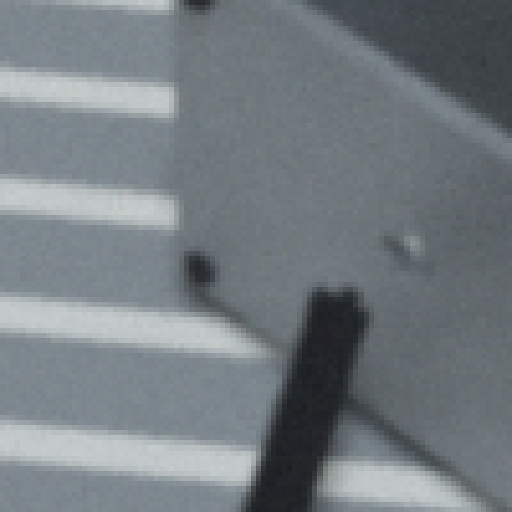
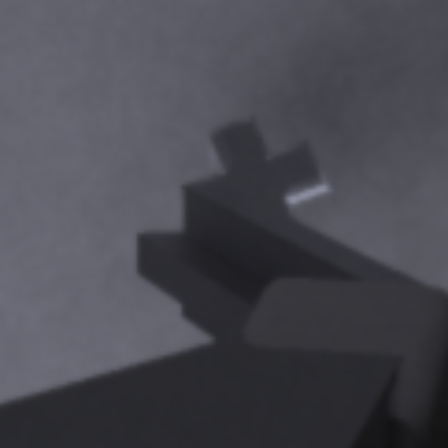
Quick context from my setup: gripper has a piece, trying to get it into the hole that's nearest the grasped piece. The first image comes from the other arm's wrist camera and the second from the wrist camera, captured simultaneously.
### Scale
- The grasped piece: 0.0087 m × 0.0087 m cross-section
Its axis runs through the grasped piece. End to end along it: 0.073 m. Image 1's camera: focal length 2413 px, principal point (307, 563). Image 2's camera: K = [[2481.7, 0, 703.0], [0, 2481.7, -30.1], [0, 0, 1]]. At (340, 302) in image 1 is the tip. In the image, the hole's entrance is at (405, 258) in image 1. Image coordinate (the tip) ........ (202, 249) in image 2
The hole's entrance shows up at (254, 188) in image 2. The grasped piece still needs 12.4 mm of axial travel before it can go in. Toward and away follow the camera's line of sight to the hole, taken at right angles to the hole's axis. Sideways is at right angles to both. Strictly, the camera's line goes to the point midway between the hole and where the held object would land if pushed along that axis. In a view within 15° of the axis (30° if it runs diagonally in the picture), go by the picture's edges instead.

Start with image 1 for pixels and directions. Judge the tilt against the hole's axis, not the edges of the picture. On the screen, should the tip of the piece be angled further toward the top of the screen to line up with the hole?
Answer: No

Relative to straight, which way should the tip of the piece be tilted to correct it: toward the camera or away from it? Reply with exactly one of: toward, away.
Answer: toward

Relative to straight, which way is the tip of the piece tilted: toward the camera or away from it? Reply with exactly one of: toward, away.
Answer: away

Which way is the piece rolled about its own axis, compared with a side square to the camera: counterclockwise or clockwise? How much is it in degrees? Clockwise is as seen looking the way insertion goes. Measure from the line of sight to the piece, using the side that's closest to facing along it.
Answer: Hard to tell from this view: probably between 23 degrees clockwise and 14 degrees counterclockwise. I'd look again from closer, or from another side.

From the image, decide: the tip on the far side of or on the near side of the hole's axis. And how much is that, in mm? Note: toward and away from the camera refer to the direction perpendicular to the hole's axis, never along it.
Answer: 0.5 mm to the far side

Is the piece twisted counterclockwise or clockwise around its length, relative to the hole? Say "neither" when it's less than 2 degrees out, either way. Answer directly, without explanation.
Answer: Clockwise

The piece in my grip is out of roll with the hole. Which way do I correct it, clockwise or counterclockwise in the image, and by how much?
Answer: Counterclockwise, by 24°.
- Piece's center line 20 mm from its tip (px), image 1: (305, 415)
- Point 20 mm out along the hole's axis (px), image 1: (312, 339)
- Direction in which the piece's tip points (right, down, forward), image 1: [0.25, -0.82, 0.51]
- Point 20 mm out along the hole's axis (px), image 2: (199, 283)
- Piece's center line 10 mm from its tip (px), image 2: (244, 275)
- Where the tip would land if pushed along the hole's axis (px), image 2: (235, 192)
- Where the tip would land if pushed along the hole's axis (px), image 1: (398, 253)
